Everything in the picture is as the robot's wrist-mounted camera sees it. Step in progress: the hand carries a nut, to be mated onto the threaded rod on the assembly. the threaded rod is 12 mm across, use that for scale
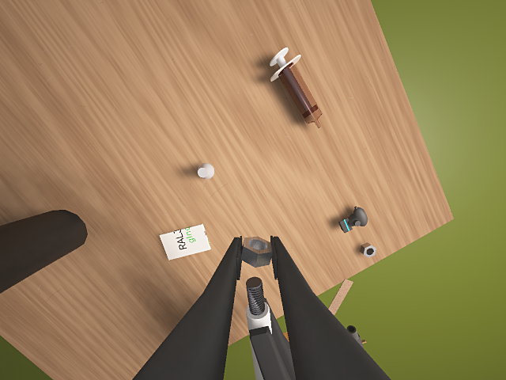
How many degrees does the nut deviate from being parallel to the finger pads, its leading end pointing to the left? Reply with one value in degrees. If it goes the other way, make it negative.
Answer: 13
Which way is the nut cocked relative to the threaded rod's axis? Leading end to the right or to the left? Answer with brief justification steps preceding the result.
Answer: Leading end at (254, 257)
10 mm back along its center line: (258, 244)
If it were straight, that would be at (253, 244)
The difference has a component of 4.6 px to the right
At about 1.51 px/mm, that's 4.6 / 1.51 = 3.0 mm
Its rear end leans asin(3.0 / 10) = 17° that way, so its leading end points to the left
Answer: Left
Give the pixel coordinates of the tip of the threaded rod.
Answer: (253, 282)
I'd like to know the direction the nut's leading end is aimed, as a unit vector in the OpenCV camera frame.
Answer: [-0.20, 0.94, 0.29]
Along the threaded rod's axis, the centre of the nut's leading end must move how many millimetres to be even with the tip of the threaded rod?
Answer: 19.8 mm
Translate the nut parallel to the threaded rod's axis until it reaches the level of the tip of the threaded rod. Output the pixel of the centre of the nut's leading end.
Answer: (257, 281)
